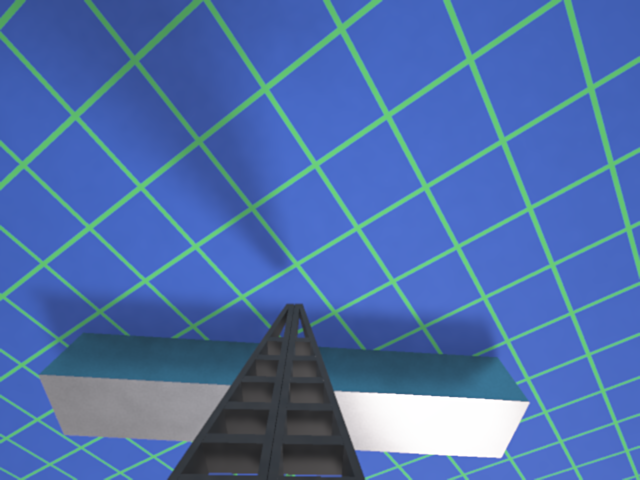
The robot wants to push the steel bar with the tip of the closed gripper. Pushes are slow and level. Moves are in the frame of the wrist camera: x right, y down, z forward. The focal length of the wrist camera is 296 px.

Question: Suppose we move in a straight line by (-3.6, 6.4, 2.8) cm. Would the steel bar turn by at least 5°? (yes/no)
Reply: yes
